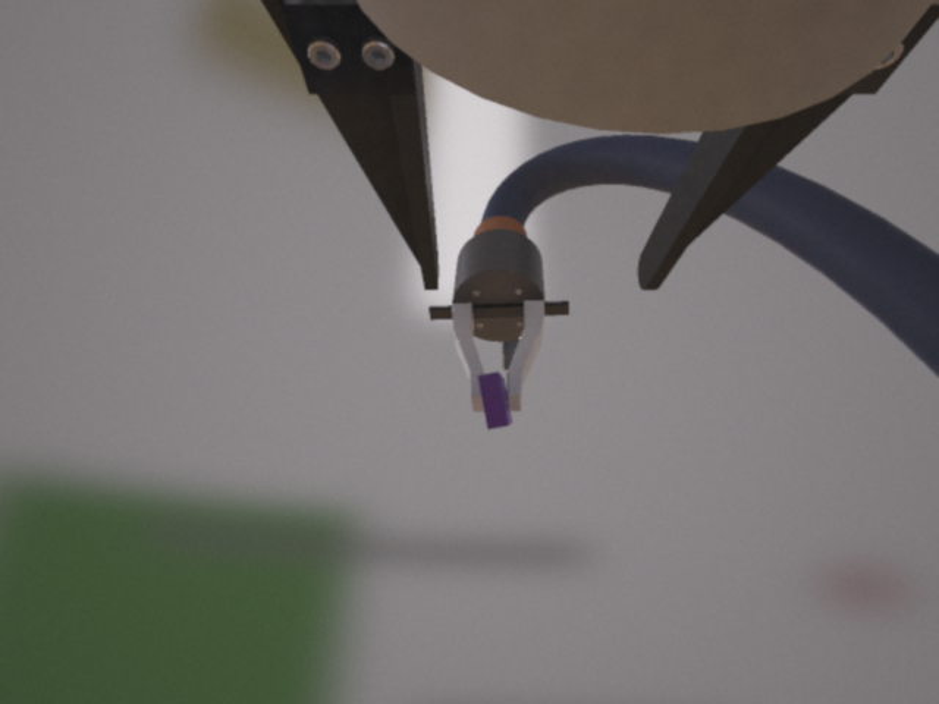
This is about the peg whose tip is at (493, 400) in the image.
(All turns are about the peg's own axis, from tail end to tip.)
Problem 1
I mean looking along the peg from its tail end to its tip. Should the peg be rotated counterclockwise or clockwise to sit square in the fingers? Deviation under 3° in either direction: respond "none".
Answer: Counterclockwise
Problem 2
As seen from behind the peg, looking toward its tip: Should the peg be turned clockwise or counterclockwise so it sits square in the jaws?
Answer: Counterclockwise
